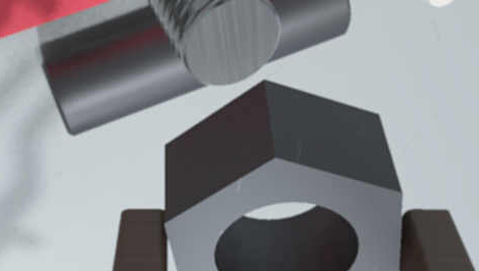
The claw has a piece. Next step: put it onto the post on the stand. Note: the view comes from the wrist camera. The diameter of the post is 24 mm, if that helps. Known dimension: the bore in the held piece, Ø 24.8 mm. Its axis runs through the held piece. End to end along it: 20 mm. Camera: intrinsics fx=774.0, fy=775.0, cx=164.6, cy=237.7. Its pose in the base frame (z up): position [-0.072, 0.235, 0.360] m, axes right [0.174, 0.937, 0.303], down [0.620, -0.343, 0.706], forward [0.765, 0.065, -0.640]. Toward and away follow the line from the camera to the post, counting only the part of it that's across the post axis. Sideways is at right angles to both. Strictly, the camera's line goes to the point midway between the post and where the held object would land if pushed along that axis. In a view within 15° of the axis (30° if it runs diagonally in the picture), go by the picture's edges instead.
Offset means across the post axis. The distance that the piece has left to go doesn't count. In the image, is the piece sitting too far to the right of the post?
No
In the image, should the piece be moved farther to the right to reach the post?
Yes
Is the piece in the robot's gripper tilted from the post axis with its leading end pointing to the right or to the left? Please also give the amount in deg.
15° right
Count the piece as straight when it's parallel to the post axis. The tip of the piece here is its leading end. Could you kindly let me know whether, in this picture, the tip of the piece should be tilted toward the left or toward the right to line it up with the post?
The tip should be tilted toward the left.
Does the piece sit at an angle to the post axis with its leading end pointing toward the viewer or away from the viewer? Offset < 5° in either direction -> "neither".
away
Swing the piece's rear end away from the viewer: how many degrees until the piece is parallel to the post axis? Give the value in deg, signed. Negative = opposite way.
9
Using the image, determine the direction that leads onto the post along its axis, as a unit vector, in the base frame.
[0.00, 0.00, -1.00]
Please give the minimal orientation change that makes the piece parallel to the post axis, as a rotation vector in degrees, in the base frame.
[-17, 4, 0]
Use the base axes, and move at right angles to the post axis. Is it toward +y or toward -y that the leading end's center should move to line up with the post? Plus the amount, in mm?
7 mm +y
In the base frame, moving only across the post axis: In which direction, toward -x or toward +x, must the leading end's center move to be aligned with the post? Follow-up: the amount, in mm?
2 mm -x
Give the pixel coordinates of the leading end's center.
[274, 173]
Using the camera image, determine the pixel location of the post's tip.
[233, 44]
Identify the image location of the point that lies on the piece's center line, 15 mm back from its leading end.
[282, 231]
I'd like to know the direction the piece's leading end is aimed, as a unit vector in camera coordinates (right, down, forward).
[0.00, -0.73, 0.68]
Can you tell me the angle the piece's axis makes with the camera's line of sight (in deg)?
43
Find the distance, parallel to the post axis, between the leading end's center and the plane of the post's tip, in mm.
39 mm
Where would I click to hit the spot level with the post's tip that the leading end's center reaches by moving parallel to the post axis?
[206, 60]
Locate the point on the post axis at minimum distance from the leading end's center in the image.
[306, 155]
